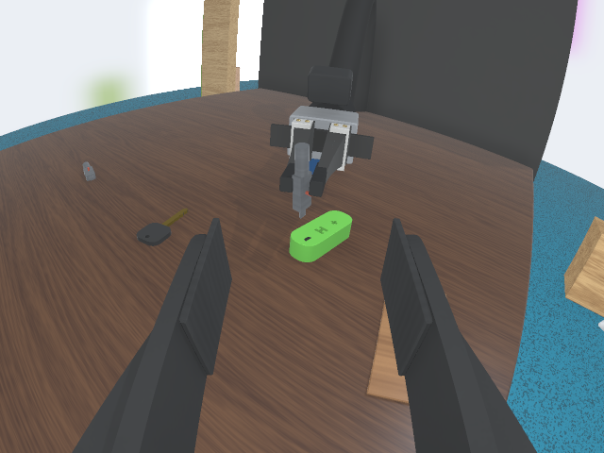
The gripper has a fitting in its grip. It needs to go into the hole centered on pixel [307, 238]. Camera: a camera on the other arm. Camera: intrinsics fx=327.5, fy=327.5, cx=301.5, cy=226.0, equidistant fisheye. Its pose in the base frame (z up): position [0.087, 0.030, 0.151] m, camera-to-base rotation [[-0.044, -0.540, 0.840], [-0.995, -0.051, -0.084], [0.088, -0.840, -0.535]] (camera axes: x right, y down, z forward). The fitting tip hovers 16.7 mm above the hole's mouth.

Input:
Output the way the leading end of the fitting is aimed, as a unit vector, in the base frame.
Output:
[0.13, -0.09, -0.99]
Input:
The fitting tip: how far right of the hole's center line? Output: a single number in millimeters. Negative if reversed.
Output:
-5.6
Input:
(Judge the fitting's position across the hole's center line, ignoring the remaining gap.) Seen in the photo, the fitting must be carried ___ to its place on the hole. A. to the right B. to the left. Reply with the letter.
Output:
A
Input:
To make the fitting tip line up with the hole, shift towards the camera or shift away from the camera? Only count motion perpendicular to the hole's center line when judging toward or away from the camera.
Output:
Towards
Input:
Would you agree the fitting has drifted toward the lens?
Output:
No
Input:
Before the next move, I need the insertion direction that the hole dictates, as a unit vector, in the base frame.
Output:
[0.00, 0.00, -1.00]
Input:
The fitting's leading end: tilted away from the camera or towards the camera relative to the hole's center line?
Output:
Away
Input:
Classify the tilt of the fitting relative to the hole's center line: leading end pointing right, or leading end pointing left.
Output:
Right
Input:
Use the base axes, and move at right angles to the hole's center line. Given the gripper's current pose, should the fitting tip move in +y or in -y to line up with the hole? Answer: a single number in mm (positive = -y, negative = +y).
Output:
5.2
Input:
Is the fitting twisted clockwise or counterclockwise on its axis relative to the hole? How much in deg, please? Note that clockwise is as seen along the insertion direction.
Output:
Can't tell exactly from this view: somewhere between 41.0° clockwise and 10.0° counterclockwise. A closer look or another angle would help.
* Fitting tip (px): (302, 216)
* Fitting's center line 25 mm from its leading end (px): (302, 187)
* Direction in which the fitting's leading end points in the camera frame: [0.00, 0.76, 0.65]
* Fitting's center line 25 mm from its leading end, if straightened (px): (305, 184)
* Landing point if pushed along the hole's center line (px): (300, 235)
